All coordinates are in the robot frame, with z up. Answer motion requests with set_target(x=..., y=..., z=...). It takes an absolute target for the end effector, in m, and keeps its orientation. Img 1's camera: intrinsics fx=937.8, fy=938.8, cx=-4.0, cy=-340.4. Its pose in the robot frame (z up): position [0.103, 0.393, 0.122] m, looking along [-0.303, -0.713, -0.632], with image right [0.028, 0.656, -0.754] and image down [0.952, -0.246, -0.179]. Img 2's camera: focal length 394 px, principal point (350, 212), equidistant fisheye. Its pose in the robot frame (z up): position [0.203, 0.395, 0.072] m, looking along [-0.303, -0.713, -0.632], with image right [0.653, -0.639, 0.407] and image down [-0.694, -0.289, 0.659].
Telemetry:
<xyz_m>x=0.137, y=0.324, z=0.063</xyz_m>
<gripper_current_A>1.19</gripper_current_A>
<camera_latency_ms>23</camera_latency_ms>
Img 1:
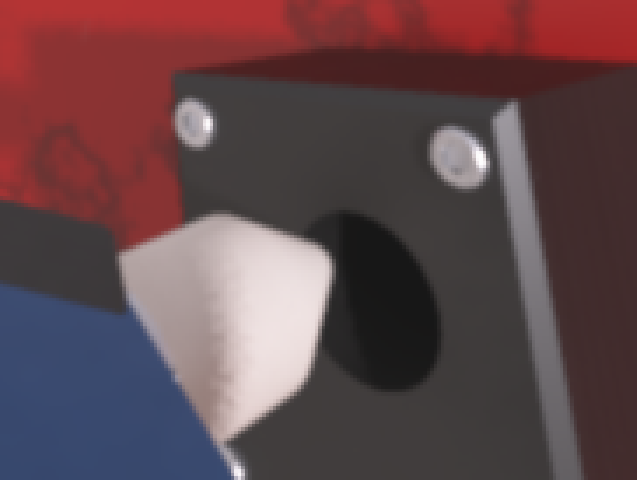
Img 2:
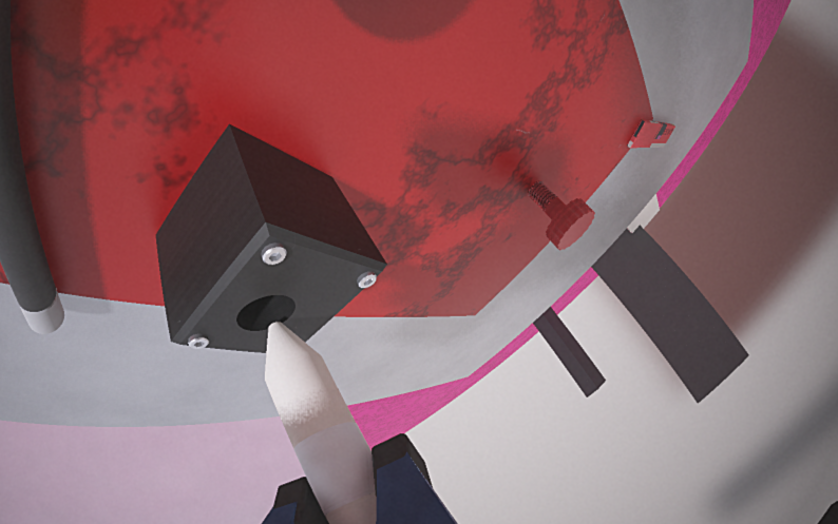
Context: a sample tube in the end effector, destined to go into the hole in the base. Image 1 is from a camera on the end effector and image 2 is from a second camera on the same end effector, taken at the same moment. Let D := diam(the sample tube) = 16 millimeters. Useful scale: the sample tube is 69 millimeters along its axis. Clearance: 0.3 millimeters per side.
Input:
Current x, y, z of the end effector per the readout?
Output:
x=0.137, y=0.324, z=0.063
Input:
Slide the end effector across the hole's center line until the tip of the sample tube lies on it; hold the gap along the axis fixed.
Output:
set_target(x=0.140, y=0.329, z=0.063)
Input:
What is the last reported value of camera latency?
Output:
23 ms
